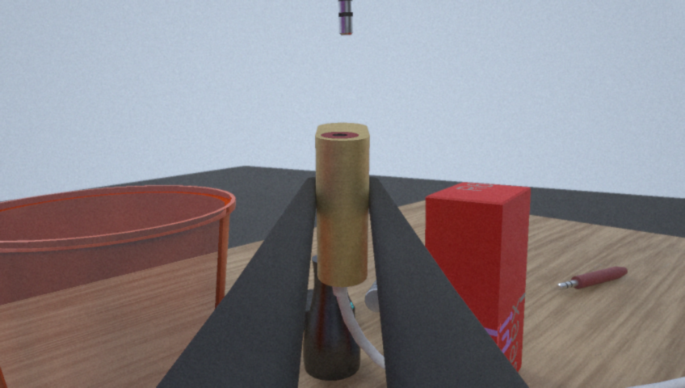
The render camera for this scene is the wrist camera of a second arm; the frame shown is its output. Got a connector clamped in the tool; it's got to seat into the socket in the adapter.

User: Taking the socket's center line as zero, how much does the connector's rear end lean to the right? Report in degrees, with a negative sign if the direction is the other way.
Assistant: -1.7
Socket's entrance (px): (339, 135)
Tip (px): (346, 35)
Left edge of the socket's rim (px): (331, 135)
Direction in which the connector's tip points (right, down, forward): [0.03, 0.95, 0.31]
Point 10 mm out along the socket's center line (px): (339, 96)

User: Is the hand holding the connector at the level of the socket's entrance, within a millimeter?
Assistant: No
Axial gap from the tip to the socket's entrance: 0.0249 m
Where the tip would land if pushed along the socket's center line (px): (345, 136)
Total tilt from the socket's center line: 1.8°
